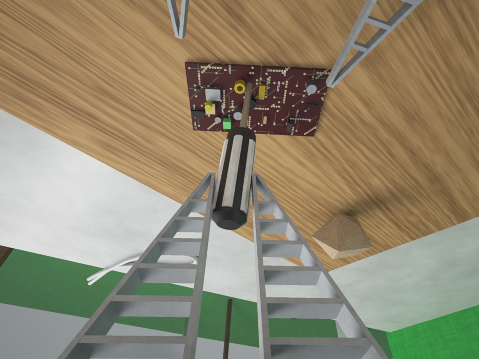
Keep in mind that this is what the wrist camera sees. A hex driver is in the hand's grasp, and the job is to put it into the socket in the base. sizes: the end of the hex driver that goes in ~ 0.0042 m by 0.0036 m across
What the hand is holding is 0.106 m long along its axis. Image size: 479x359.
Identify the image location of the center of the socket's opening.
(239, 88)

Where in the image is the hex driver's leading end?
(249, 84)

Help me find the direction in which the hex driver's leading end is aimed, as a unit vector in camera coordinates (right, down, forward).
[0.11, -0.81, 0.57]

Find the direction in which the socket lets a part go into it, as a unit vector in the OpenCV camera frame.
[0.05, -0.71, 0.70]

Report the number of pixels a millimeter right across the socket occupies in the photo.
1.4

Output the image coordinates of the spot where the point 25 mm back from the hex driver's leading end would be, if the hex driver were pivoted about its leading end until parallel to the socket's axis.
(248, 103)

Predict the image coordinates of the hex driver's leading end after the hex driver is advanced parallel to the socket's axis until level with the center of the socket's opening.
(249, 84)

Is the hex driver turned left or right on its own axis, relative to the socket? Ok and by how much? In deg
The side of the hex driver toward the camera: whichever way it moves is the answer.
Unclear from this view: somewhere between 31.0° left and 11.0° right. A closer look or another angle would help.

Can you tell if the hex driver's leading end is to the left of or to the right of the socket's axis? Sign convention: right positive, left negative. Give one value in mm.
6.6

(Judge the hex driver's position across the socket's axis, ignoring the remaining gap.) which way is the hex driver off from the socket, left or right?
right

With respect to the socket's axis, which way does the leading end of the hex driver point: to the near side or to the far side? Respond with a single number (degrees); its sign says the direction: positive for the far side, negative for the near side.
-9.7

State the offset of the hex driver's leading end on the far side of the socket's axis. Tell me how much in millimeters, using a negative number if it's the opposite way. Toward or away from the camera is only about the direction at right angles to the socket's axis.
-3.9

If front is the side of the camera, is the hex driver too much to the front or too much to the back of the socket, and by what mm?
Too much to the front, 3.9 mm.

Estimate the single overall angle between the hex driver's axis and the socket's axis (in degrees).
10.1°
